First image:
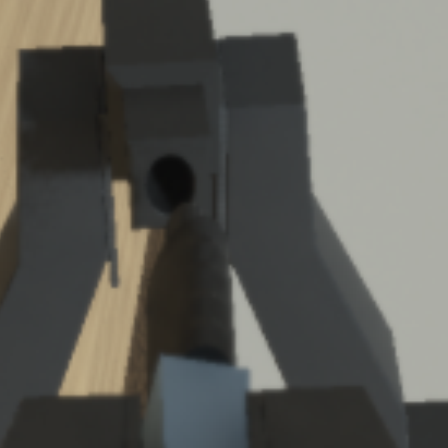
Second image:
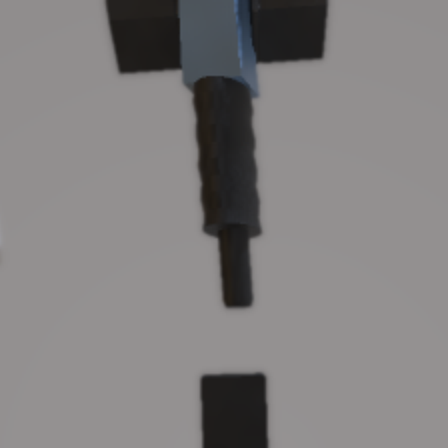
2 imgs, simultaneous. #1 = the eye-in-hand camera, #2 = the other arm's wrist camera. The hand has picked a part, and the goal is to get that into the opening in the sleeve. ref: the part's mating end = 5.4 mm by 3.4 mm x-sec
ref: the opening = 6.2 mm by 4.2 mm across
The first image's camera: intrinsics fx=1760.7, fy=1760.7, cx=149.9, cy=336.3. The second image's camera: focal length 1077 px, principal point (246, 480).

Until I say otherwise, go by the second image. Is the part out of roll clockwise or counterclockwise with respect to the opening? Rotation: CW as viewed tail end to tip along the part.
Clockwise

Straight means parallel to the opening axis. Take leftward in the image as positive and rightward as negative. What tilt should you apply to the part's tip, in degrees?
3°

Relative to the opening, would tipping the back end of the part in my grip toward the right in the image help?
Yes

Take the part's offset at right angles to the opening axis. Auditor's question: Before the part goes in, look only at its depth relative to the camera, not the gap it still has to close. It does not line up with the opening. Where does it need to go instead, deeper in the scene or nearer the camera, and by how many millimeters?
Nearer the camera, 1 mm

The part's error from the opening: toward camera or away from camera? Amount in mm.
Away from camera, 1 mm.
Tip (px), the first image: (185, 225)
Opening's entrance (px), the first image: (170, 186)
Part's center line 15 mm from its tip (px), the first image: (189, 336)
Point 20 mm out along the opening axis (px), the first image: (185, 324)
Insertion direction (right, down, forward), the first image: [-0.05, -0.61, 0.79]
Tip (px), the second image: (238, 307)
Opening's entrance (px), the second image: (233, 374)
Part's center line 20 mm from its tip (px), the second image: (225, 126)
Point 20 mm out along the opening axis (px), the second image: (227, 193)
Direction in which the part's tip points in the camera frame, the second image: [0.08, 0.99, 0.08]
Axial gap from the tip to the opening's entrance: 0.8 cm
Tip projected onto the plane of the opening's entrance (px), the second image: (240, 374)
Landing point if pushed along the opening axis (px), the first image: (180, 176)

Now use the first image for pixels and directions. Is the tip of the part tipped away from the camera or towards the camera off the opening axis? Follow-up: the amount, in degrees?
0 deg

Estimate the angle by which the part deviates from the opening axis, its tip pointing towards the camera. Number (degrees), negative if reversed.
0

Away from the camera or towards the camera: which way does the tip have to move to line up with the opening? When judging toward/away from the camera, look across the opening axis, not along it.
Away

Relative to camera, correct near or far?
Far

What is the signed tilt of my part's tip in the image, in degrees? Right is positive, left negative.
3°

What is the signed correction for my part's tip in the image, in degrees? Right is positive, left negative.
-3°
